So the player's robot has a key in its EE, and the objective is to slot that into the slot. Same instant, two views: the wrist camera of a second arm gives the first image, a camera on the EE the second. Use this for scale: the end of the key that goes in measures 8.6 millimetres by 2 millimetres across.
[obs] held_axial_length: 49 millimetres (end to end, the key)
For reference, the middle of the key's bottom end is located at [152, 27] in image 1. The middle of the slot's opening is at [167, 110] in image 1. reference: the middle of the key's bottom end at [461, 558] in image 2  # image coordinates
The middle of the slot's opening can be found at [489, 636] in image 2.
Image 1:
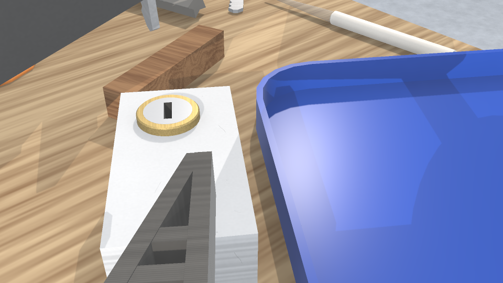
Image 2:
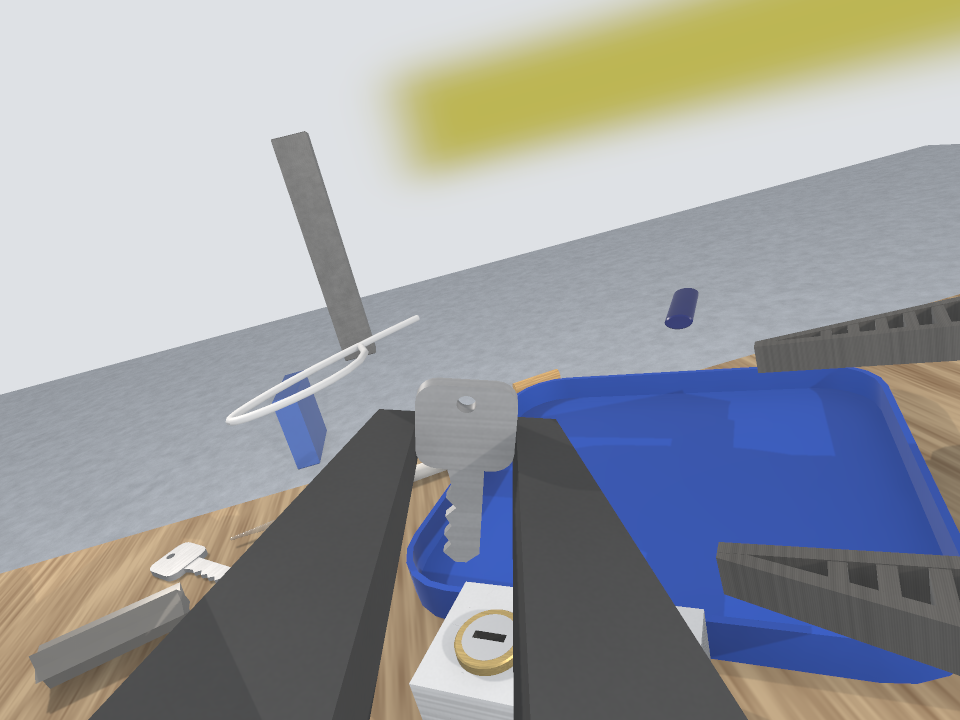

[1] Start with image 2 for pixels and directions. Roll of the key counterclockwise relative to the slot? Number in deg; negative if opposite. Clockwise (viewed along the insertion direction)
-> +20
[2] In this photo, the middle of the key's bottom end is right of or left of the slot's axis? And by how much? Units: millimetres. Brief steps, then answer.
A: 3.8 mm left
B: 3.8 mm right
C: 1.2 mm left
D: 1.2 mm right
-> Tip at [461, 558], slot at [489, 636]
Gap along the axis ≈ 26.4 mm
Pushed straight in, it lands at [486, 641]
Its miss has a component of 4.6 px left
Scale that way ≈ 3.97 px/mm
Offset = 4.6 / 3.97 = 1.2 mm
Final answer: C
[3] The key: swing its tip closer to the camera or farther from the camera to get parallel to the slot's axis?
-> closer
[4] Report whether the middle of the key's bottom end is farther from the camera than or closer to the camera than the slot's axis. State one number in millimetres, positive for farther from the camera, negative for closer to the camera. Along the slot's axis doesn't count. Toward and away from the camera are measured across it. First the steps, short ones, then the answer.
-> Image 2: tip at [461, 558], slot at [489, 636]
Image 1: tip at [152, 27], slot at [167, 110]
Let g be the gap along the axis, d the offset away from image 2's camera, and s the offset to the right in image 2
s ≈ -1.1 mm
In image 2 it looks 17.9 mm out along the axis: 0.72 g + 0.7 d = 17.9
In image 1 it looks -1.8 mm across the axis (right is positive): 0.85 d + 0.53 s = -1.8
Solving: g = 26.3 mm, d = -1.4 mm
Final answer: -1.4
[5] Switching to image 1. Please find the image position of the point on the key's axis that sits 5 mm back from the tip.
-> [149, 12]
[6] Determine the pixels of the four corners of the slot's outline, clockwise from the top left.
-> [163, 102], [171, 102], [171, 118], [163, 119]
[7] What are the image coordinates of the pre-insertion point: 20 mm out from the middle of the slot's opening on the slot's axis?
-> [161, 49]
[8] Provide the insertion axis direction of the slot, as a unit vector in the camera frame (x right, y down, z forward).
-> [0.00, 0.81, 0.59]
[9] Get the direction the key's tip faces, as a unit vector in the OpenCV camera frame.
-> [-0.02, 0.59, 0.81]
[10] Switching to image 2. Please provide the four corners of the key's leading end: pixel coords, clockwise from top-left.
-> [455, 555], [466, 555], [466, 562], [455, 561]
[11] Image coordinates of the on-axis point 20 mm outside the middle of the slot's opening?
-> [470, 574]
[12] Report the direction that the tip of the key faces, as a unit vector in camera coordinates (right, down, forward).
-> [-0.04, 0.88, 0.48]
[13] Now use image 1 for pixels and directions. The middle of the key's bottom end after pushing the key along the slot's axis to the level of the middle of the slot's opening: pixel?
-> [161, 110]
